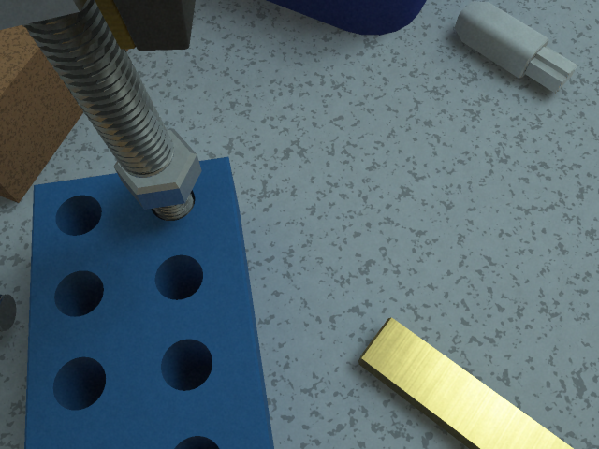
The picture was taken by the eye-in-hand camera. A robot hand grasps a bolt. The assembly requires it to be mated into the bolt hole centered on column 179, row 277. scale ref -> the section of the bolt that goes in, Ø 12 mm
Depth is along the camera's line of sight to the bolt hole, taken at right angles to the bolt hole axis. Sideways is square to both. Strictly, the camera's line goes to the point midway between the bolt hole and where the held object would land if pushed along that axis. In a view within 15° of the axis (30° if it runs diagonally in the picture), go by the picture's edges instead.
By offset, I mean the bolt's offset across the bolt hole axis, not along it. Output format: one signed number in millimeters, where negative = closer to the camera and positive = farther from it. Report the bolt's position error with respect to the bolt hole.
8.6
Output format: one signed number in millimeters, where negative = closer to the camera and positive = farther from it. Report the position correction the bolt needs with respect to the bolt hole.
-8.6
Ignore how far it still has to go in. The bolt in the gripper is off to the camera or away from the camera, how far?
Away from the camera, 8.6 mm.
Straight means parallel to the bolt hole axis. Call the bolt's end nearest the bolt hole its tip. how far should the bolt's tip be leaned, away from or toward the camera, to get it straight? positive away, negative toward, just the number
+3°
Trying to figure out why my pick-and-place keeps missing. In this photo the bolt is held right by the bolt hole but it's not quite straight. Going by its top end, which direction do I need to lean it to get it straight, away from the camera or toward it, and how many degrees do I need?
Toward the camera, 3°
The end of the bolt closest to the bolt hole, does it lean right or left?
It leans right.
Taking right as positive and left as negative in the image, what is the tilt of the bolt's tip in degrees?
5°
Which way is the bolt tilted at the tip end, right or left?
Right
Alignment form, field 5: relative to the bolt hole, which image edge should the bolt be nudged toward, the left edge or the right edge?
Left edge
